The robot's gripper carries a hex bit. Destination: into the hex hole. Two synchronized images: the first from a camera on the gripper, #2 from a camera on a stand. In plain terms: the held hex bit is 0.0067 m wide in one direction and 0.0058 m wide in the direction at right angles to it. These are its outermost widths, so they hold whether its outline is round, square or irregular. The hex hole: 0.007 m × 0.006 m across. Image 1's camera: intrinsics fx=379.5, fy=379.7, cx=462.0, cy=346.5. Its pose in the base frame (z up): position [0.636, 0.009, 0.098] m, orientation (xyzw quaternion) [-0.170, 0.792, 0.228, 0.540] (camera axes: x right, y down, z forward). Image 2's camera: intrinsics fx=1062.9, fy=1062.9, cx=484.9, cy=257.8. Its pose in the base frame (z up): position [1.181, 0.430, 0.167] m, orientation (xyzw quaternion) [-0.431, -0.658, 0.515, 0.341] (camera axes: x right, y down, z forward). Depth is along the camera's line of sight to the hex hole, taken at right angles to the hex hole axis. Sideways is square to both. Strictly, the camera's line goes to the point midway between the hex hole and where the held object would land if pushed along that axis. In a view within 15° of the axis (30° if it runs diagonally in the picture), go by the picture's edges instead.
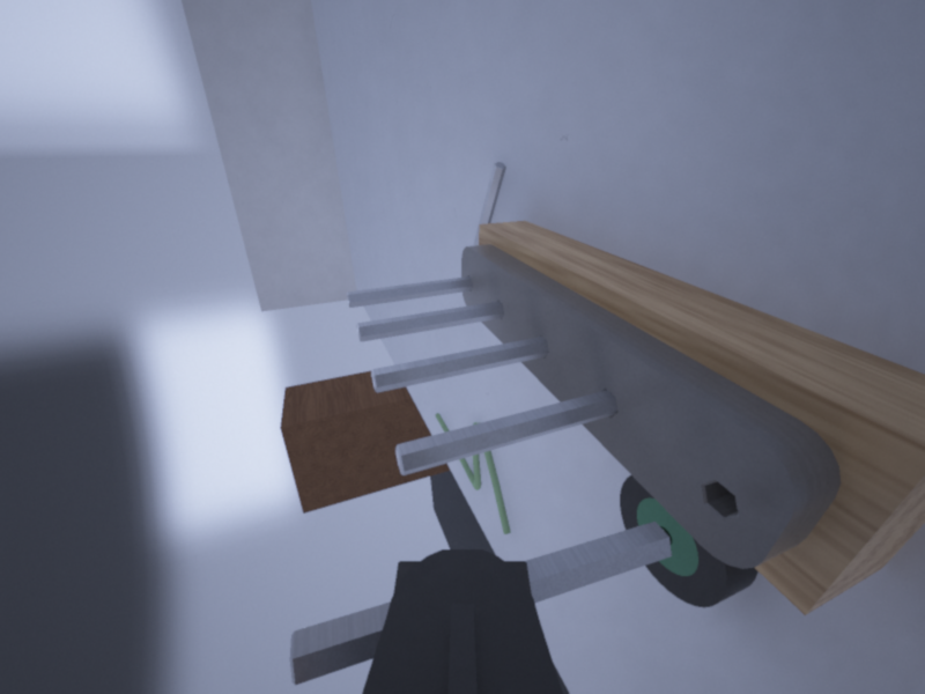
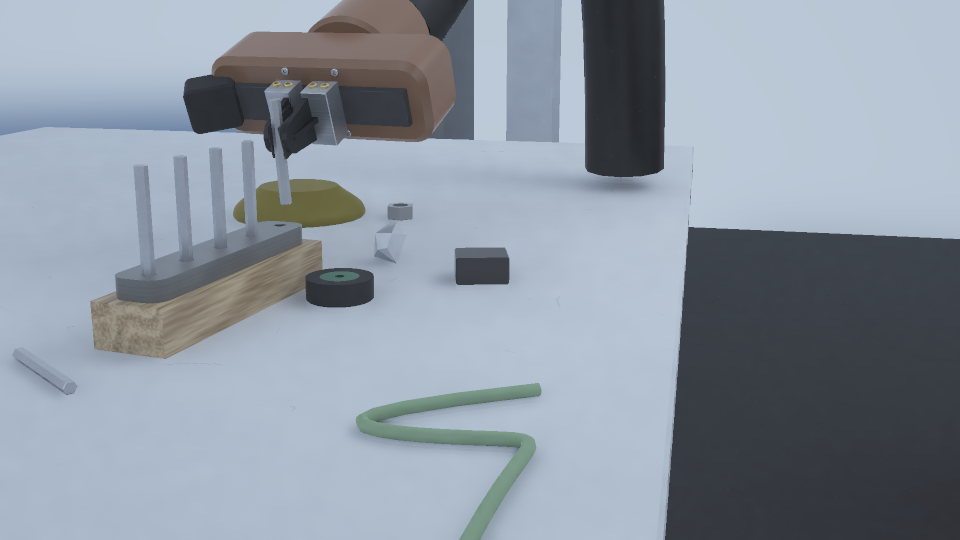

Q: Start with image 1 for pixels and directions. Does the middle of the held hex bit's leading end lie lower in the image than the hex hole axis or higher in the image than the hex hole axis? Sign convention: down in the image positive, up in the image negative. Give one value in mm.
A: 1.9
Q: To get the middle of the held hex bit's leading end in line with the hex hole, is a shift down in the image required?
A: no
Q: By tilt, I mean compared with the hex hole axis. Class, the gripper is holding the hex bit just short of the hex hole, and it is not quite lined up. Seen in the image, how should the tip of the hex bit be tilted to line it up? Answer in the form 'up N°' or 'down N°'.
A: up 3.9°
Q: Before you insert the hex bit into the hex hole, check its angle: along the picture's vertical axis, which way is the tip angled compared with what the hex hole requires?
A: Down
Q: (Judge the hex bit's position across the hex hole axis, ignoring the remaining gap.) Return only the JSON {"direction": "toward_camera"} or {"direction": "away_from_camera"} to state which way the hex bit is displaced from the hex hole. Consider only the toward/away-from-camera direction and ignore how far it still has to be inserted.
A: {"direction": "away_from_camera"}
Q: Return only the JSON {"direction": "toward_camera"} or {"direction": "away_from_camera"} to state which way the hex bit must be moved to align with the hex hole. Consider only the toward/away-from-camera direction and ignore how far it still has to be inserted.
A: {"direction": "toward_camera"}
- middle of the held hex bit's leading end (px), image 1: (659, 539)
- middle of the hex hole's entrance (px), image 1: (719, 500)
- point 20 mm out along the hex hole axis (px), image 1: (635, 535)
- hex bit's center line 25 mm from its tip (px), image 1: (537, 578)
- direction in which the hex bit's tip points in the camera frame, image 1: [0.95, -0.11, 0.29]
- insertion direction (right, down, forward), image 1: [0.93, -0.18, 0.31]
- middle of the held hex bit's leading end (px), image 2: (286, 204)
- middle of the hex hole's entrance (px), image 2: (280, 225)
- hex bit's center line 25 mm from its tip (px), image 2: (281, 162)
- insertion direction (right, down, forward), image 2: [0.00, 0.97, 0.24]
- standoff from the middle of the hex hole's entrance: 13.1 mm
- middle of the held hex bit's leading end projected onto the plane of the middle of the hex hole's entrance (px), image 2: (287, 225)
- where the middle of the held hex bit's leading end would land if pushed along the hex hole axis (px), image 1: (711, 516)
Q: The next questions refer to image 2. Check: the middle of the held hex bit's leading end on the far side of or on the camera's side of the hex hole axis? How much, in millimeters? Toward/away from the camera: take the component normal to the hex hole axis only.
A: 2.4 mm to the camera's side
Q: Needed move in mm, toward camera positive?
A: -2.4 mm
